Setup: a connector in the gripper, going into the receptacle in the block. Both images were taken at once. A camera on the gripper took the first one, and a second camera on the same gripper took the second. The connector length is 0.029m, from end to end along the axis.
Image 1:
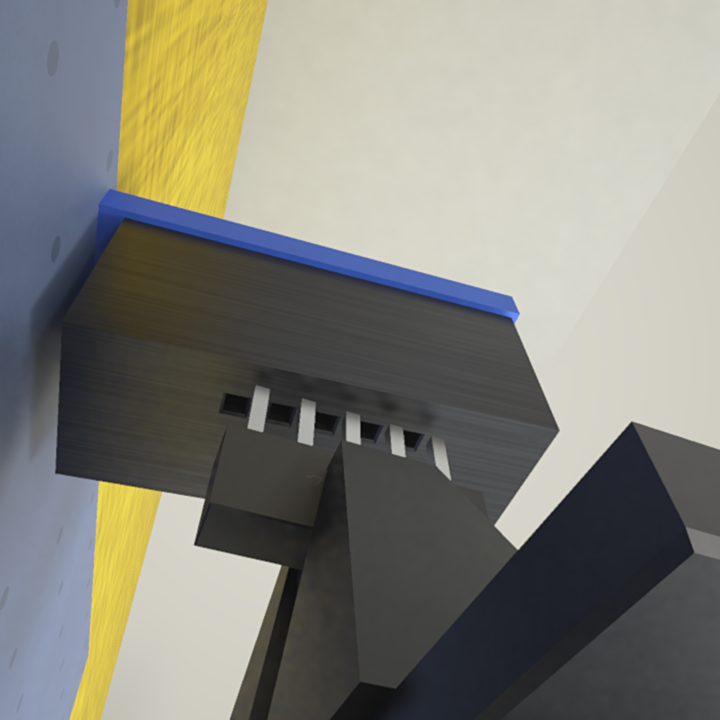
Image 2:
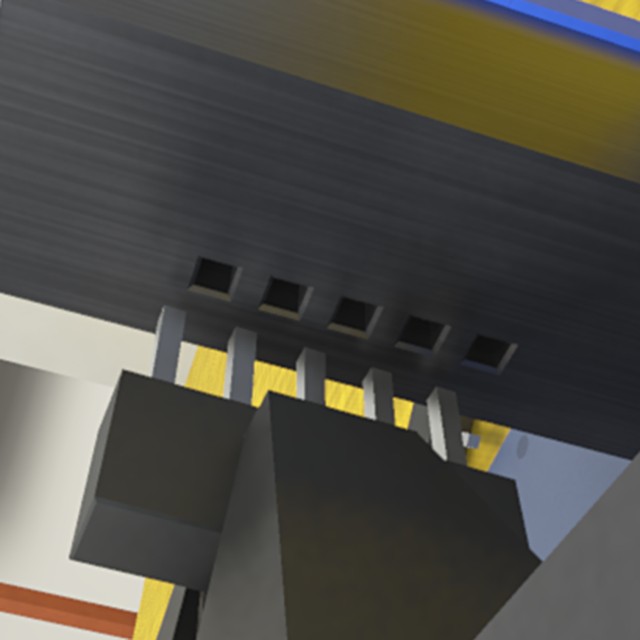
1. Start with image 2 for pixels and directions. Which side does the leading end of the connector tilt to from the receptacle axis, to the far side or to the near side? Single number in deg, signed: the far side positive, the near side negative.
-1.2
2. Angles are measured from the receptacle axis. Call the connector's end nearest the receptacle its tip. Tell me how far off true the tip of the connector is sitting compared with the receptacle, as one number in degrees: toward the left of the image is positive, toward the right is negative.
1.7°
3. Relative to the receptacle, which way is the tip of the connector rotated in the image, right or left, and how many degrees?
Left, 1.7 degrees
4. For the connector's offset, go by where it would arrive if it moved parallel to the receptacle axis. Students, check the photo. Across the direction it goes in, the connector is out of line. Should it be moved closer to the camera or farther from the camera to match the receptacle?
Closer
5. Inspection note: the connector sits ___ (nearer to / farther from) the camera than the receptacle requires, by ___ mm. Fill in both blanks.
Farther from, 3.6 mm
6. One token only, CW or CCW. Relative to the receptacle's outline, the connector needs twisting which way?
CCW
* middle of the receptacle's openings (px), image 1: (324, 423)
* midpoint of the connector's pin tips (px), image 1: (350, 418)
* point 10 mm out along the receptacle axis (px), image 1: (323, 465)
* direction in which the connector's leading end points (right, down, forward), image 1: [-0.01, -0.59, 0.81]
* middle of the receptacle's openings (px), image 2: (354, 317)
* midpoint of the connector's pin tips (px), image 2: (310, 357)
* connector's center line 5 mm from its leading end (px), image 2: (310, 390)
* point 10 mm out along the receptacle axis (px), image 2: (355, 380)
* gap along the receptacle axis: 2.7 mm
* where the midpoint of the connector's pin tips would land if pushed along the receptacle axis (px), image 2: (311, 341)
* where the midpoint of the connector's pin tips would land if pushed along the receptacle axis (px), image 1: (350, 407)
